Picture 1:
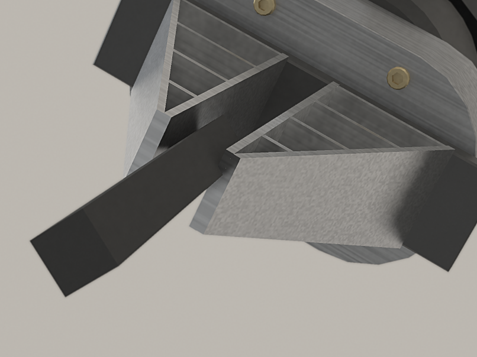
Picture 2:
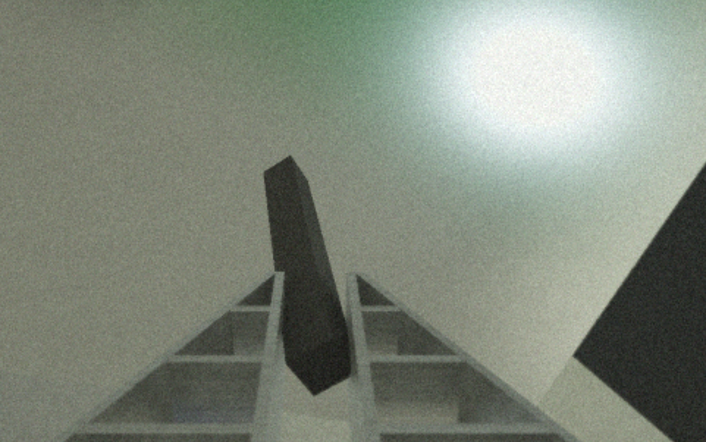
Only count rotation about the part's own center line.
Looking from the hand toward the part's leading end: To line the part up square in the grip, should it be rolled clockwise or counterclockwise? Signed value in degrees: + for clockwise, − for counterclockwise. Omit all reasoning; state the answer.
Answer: 31

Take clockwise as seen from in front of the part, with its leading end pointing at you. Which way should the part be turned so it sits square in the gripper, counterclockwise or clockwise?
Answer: Counterclockwise

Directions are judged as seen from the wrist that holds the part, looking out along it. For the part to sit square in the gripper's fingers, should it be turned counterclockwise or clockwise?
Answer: Clockwise
